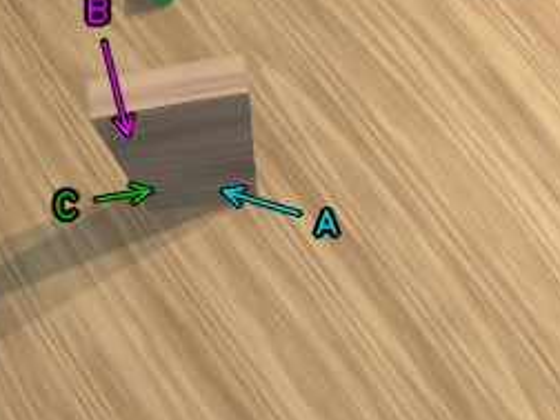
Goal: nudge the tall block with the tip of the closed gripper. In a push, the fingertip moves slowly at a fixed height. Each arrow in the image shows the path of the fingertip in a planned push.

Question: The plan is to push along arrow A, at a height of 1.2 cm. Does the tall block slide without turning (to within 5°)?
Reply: No
